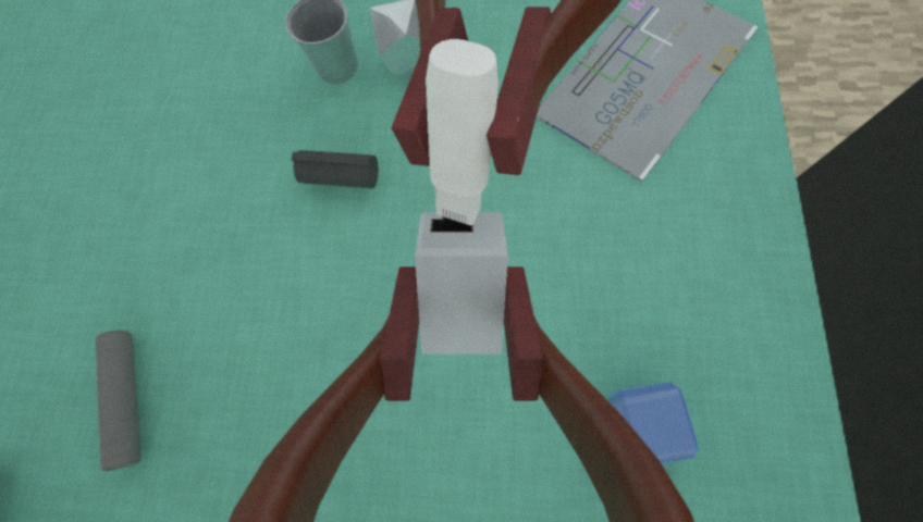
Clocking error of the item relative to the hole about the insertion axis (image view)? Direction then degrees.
CW 20 deg
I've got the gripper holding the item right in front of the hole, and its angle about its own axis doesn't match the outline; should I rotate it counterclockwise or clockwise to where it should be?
Rotate it 20° counterclockwise.
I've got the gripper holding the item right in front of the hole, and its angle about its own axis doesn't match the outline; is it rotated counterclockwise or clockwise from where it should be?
It's rotated 20° clockwise from where it should be.
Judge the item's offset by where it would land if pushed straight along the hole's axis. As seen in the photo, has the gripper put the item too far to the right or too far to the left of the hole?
It has put it too far to the right.
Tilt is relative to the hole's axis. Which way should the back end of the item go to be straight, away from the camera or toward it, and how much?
Away from the camera, 22 degrees.
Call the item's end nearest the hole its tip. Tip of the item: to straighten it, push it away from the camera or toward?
Toward
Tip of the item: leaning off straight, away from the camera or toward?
Away
